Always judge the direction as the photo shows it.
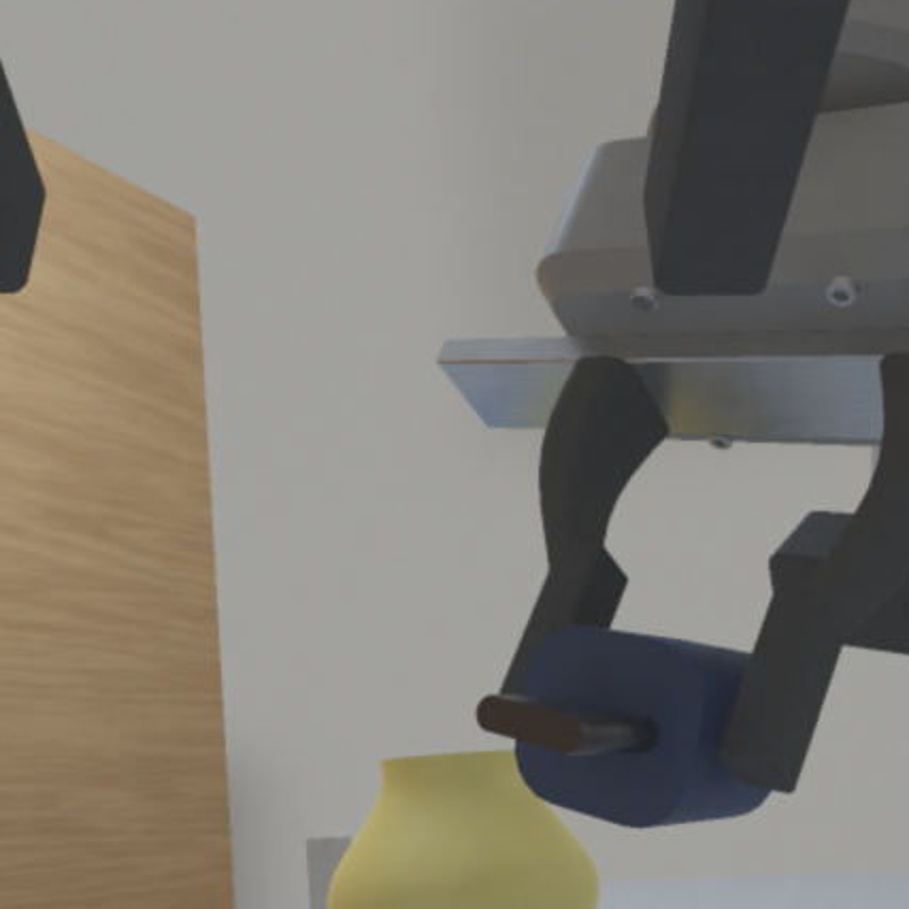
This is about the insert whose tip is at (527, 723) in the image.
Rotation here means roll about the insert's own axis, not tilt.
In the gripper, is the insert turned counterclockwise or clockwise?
clockwise

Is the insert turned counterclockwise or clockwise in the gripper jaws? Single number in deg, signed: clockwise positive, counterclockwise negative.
+3

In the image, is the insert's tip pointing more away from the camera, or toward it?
toward
